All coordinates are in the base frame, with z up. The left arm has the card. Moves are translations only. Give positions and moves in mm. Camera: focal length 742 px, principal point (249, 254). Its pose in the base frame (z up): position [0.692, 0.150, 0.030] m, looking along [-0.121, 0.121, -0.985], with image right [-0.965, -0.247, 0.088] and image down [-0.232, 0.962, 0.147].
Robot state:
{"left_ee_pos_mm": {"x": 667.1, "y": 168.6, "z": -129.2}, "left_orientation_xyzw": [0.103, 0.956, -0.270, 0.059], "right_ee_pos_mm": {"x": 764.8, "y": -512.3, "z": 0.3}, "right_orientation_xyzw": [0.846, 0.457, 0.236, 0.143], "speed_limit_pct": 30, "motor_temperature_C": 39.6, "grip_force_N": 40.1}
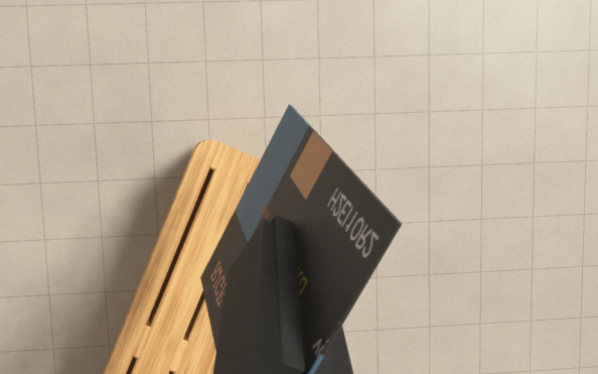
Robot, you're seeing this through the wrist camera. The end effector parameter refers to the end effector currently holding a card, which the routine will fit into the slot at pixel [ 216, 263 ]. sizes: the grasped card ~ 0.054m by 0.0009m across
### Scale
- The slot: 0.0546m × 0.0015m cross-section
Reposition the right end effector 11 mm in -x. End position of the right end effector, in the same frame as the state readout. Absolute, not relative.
{"x": 753.8, "y": -512.3, "z": 0.3}
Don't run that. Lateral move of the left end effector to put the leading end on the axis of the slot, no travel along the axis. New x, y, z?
{"x": 666.9, "y": 193.9, "z": -129.2}
